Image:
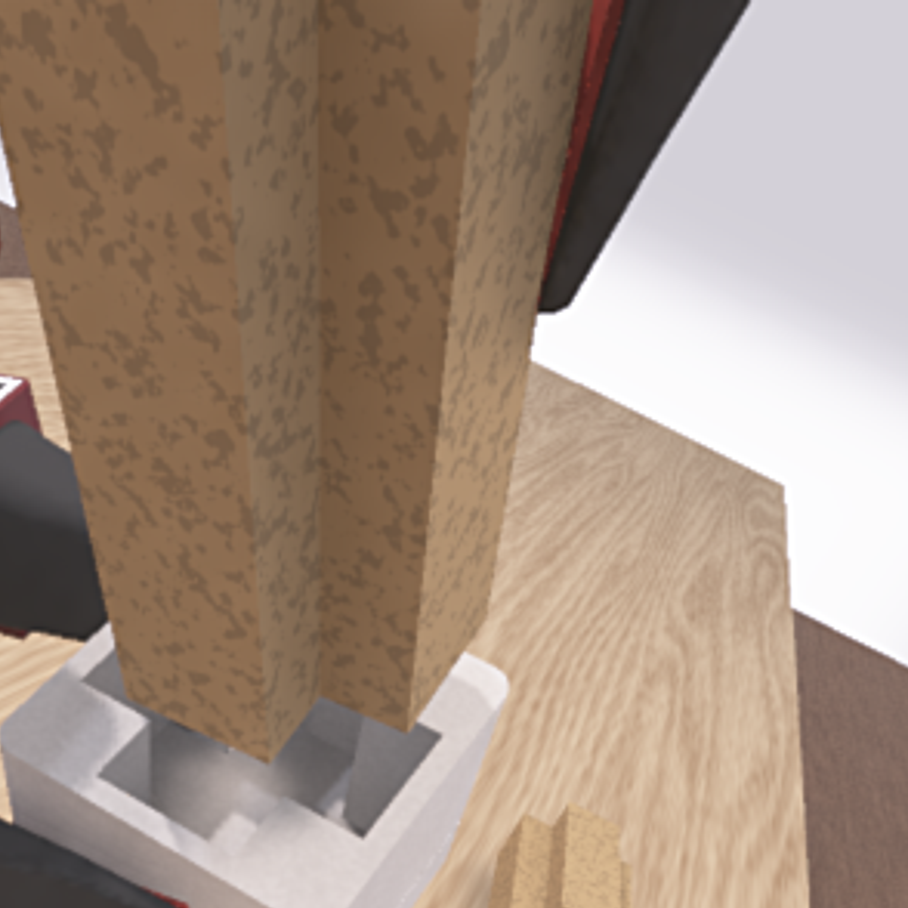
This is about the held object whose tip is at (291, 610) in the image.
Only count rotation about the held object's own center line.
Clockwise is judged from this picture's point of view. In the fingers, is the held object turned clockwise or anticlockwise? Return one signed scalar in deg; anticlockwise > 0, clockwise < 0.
-31
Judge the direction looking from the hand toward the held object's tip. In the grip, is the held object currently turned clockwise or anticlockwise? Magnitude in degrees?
31 degrees clockwise
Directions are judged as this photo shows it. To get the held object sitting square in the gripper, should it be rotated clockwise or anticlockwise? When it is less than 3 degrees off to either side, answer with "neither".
Anticlockwise
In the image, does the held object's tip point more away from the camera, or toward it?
Away
